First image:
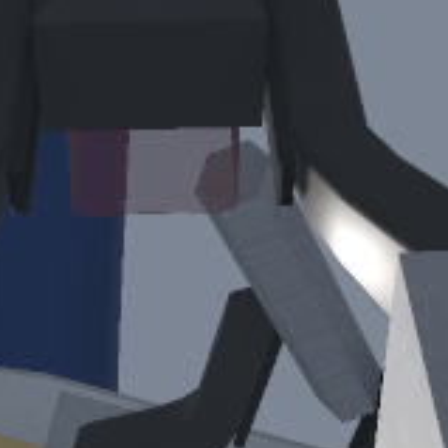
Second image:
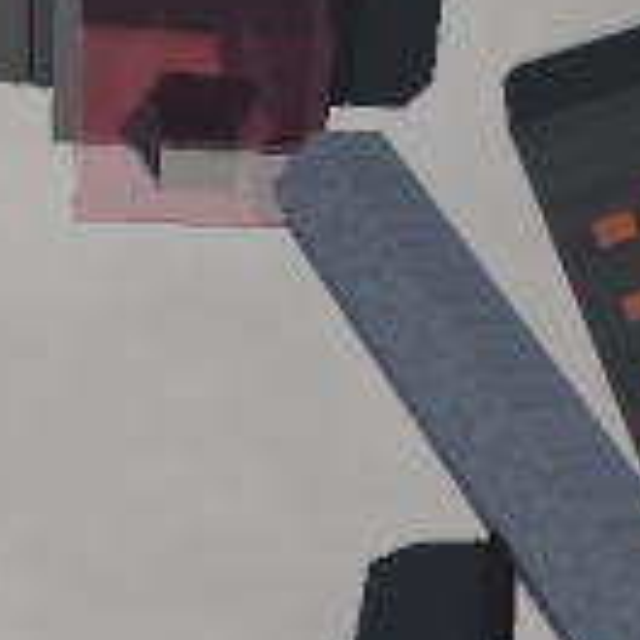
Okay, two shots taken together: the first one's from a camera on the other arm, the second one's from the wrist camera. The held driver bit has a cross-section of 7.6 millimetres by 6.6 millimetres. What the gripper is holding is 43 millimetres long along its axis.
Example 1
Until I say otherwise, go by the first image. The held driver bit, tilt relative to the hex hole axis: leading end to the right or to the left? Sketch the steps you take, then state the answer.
Leading end at [234, 174]
30 mm back along its center line: [322, 335]
If it were straight, that would be at [227, 374]
The difference has a component of 95.7 px to the right
At about 9.89 px/mm, that's 95.7 / 9.89 = 9.7 mm
Its tail end leans asin(9.7 / 30) = 19° that way, so its leading end points to the left
Final answer: left

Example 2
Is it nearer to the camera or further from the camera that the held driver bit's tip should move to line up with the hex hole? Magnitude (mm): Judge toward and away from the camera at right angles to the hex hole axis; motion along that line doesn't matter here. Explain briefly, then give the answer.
The first image: leading end at [234, 174], hex hole at [155, 158]
The second image: leading end at [331, 176], hex hole at [202, 135]
Let g be the gap along the axis, d the offset away from the first image's camera, and s the offset to the right in the first image
s ≈ 6.7 mm
In the first image it looks 1.5 mm out along the axis: 0.65 g - 0.76 d + 0.04 s = 1.5
In the second image it looks 2.4 mm out along the axis: 0.48 g + 0.88 d + 0.05 s = 2.4
Solving: g = 2.8 mm, d = 0.8 mm
Final answer: 0.8 mm nearer

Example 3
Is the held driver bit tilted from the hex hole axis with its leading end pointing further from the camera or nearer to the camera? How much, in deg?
6 degrees nearer

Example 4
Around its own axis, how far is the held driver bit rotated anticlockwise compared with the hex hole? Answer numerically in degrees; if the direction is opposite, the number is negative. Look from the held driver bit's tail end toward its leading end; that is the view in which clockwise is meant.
-7
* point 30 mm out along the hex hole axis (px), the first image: [159, 365]
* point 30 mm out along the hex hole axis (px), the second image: [219, 472]
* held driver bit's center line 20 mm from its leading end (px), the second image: [494, 408]
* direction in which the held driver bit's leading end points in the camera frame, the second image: [-0.53, -0.60, 0.60]
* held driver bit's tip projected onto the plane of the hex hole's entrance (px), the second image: [327, 151]
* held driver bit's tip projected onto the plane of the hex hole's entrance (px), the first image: [235, 151]

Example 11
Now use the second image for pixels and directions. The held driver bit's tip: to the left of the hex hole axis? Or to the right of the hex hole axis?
right

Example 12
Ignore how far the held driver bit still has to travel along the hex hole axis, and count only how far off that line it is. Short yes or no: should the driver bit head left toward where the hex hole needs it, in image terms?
Yes
